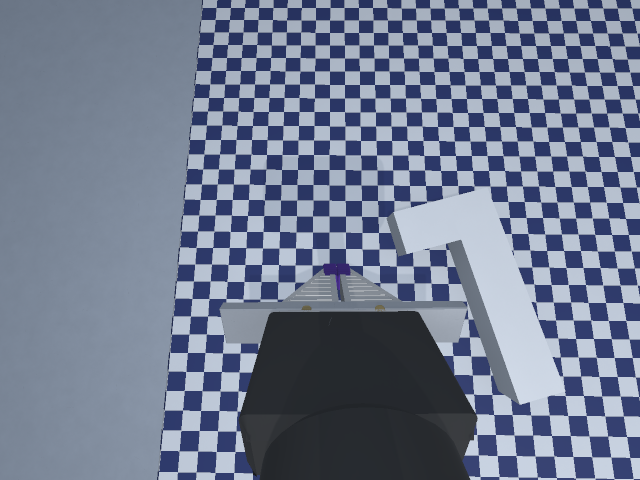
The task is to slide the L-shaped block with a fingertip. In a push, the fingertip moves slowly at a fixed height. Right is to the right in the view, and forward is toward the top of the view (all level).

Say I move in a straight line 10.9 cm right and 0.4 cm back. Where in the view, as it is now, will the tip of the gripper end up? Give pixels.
(496, 276)

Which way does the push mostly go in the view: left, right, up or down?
right

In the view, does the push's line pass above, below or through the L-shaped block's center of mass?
Through it

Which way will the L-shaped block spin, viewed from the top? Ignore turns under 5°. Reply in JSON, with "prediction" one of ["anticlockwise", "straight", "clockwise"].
{"prediction": "straight"}
